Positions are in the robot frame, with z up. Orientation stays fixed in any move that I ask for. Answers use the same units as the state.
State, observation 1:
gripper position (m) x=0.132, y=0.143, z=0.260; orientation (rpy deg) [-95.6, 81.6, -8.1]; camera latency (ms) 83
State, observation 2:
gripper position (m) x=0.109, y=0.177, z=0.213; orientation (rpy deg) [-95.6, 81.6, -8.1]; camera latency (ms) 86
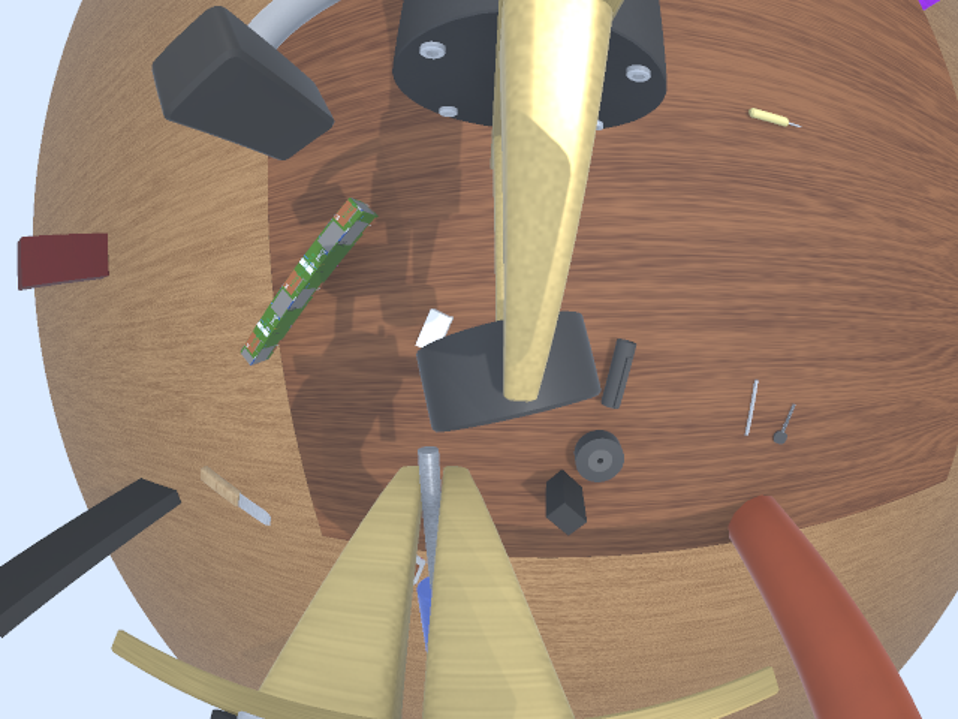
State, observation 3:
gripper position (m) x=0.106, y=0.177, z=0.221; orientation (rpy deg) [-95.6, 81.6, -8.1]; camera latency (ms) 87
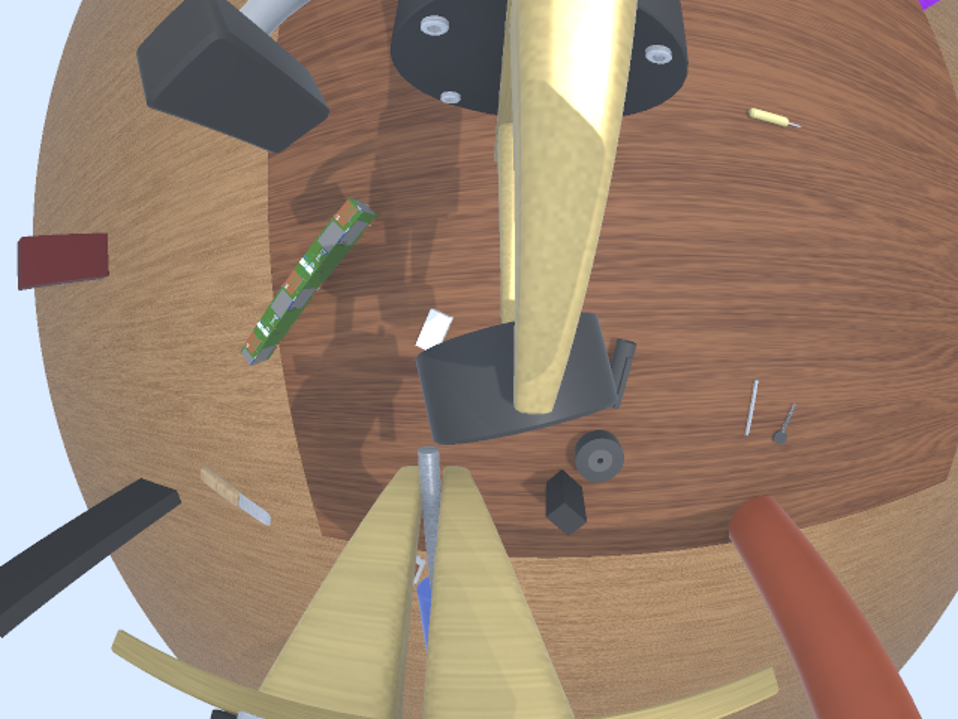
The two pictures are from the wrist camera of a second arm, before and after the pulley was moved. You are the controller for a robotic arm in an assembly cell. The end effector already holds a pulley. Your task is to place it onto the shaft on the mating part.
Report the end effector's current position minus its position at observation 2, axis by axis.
x=-0.003, y=0.000, z=0.008
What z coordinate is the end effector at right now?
0.221 m
